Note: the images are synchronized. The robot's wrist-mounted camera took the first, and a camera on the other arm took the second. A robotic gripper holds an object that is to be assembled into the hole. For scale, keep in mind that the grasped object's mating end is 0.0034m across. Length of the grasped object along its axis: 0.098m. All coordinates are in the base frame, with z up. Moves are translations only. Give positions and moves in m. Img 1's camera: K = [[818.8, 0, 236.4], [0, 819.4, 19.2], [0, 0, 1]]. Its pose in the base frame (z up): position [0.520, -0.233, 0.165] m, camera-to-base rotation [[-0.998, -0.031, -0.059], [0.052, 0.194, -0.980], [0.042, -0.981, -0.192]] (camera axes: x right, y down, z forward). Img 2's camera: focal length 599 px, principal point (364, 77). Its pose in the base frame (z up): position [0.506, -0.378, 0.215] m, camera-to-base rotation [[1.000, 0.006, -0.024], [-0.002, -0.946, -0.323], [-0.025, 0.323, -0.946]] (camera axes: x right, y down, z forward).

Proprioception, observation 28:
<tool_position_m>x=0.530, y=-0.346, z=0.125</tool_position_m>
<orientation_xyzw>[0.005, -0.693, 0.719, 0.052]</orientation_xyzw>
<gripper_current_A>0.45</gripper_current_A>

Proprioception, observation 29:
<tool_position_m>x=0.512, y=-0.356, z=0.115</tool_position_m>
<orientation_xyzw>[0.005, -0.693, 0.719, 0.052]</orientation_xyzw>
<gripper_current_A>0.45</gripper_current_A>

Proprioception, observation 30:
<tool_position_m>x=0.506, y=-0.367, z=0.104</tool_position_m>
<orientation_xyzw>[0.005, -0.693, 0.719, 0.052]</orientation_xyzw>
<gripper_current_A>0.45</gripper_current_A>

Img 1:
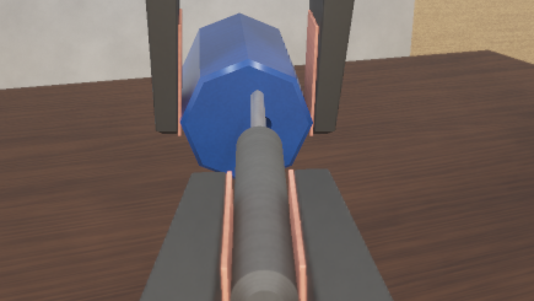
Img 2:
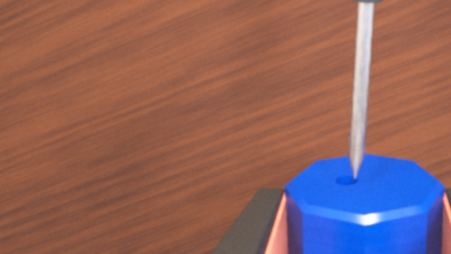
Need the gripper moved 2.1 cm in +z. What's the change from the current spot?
x=0.000, y=0.000, z=0.021

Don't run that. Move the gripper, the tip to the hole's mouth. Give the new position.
x=0.504, y=-0.374, z=0.093
